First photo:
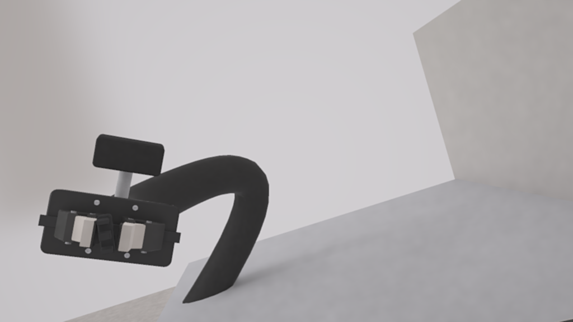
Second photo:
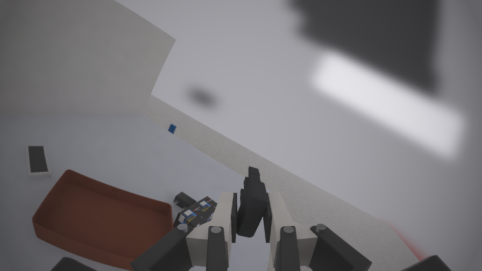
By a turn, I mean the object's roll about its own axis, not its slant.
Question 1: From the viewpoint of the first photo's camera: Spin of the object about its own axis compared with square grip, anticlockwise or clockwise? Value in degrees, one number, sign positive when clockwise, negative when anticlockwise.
-17.3

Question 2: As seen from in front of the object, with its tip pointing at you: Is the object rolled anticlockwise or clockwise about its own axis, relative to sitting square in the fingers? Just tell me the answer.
Anticlockwise

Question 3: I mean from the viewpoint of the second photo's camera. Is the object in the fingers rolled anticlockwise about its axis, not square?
No

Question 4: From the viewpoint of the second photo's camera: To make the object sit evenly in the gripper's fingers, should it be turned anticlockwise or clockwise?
Anticlockwise
